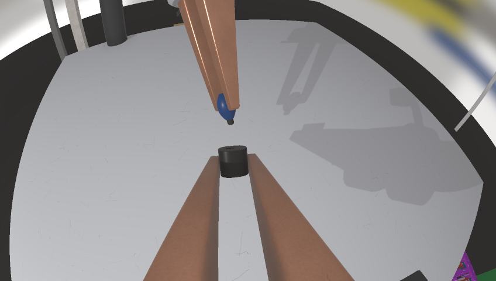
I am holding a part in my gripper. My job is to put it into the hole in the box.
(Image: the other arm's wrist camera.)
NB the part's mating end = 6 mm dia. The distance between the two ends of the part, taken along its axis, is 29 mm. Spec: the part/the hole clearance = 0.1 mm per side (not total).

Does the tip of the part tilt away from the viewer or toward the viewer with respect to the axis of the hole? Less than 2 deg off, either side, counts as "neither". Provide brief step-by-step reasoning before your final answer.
If it were straight, the part would be seen about 86° from end-on
It's seen about 78° from end-on
Its rear end leans 86 - 78 = 8° toward the viewer, so its tip points away from the viewer
So: away
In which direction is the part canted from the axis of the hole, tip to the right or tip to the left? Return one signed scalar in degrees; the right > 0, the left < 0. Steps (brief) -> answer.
Tip at (231, 124)
20 mm back along its center line: (225, 102)
If it were straight, that would be at (229, 102)
The difference has a component of 4.3 px to the left
At about 1.13 px/mm, that's 4.3 / 1.13 = 3.8 mm
Its rear end leans asin(3.8 / 20) = 11° that way, so its tip points to the right
So: 11
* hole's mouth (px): (229, 148)
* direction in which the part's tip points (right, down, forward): [0.24, 0.92, 0.30]
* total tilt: 13 deg
